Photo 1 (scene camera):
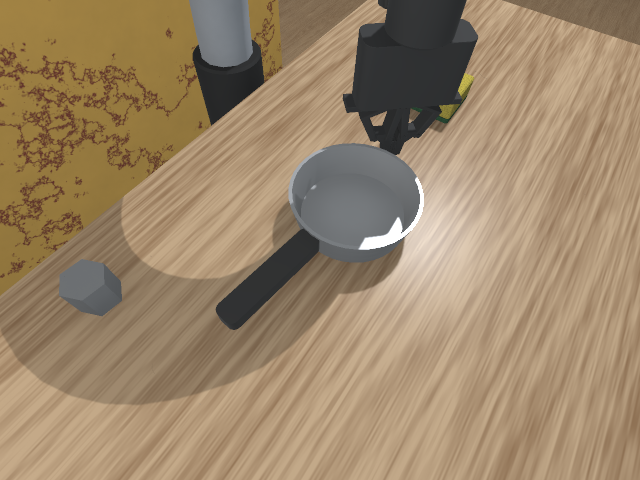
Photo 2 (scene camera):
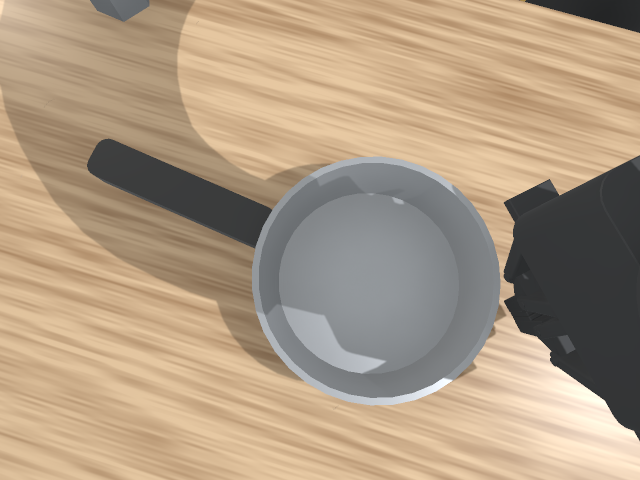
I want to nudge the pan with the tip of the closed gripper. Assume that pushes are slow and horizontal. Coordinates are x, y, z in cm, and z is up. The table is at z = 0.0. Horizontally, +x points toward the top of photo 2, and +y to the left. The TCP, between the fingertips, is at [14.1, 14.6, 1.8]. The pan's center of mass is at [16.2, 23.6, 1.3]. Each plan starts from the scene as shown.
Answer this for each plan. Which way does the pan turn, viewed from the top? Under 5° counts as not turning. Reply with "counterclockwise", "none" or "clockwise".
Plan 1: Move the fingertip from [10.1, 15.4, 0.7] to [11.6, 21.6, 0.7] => clockwise
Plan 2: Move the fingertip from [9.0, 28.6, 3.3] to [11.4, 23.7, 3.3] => counterclockwise
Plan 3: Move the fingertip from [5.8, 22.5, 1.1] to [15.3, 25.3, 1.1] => clockwise
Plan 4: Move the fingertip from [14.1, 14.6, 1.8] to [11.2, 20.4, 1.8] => clockwise
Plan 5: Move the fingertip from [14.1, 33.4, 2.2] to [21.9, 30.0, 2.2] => clockwise
